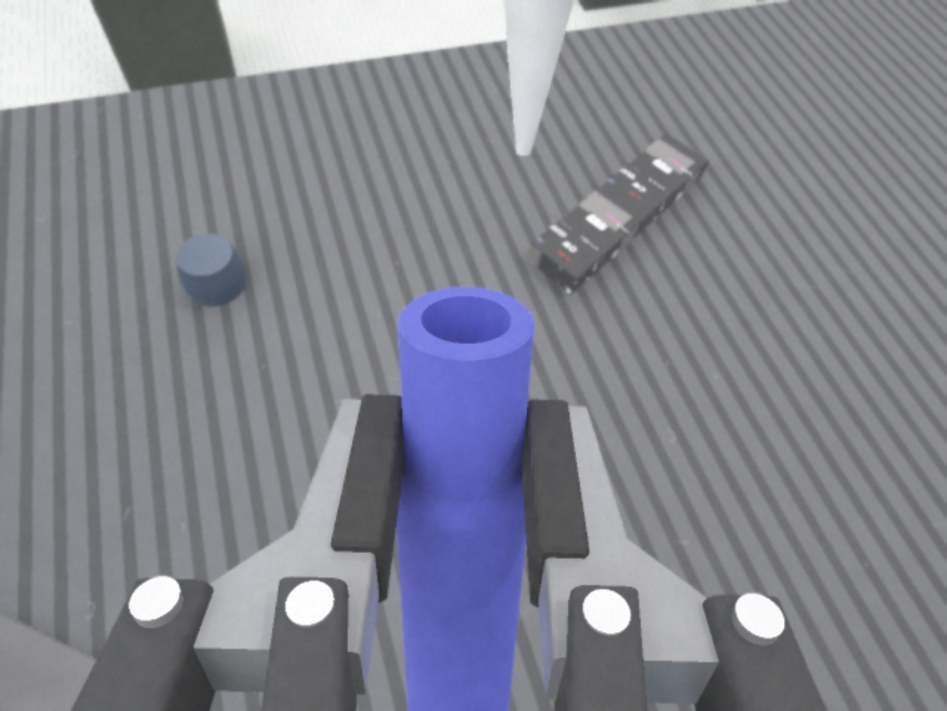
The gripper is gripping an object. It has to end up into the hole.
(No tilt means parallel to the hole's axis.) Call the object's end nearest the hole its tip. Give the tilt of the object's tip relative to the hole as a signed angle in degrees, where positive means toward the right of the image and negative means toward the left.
-2°

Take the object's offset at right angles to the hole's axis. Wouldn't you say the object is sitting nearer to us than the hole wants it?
No

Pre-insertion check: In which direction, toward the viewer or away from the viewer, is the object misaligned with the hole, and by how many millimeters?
Away from the viewer, 18 mm

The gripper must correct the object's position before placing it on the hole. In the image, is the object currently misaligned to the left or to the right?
To the right

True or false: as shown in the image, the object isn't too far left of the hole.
True

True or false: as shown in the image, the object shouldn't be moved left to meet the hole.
False

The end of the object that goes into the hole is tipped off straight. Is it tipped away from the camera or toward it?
away
